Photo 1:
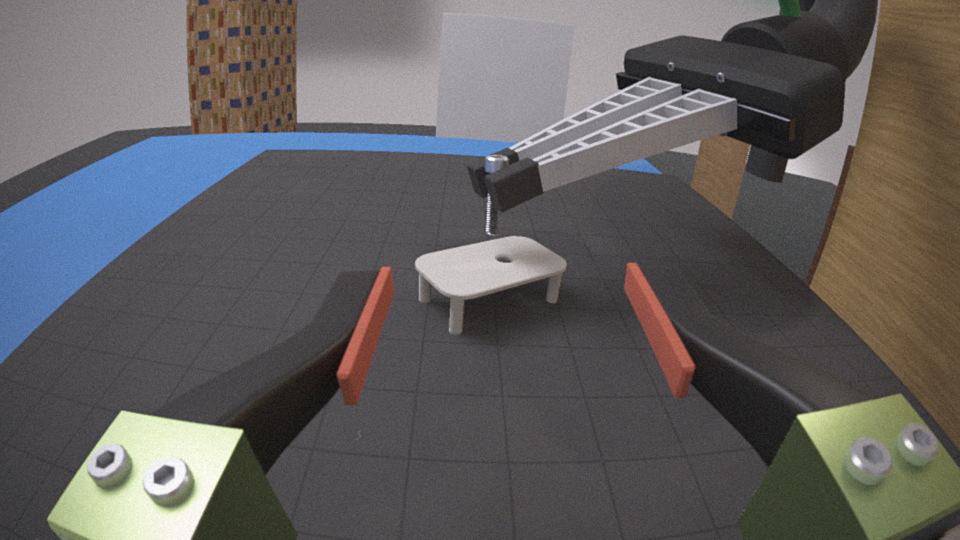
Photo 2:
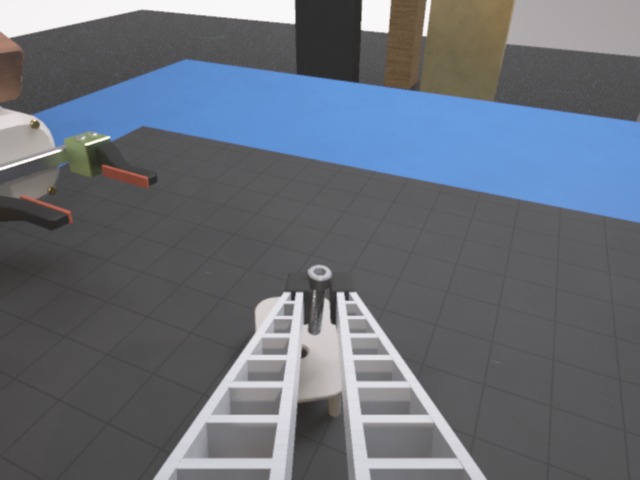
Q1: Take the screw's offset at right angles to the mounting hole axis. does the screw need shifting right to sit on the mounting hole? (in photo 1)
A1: yes
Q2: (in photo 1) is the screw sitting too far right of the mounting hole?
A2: no
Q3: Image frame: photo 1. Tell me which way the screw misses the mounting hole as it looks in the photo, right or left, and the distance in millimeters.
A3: Left, 6.0 millimeters
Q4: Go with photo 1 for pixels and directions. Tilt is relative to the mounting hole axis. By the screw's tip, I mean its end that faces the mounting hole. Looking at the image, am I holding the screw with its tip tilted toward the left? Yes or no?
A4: No
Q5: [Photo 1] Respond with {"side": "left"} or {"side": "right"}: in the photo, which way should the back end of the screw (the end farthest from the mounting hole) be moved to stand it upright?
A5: {"side": "right"}
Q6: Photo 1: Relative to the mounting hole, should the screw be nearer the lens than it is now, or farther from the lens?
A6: Nearer
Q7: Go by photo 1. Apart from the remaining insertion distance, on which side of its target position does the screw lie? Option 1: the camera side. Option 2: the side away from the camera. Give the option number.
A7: 2
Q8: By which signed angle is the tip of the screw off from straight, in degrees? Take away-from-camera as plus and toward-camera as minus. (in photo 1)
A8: -4°
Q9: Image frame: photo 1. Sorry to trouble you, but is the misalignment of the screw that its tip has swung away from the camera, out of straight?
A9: No
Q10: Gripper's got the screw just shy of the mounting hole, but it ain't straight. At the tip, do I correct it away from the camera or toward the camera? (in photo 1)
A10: Away
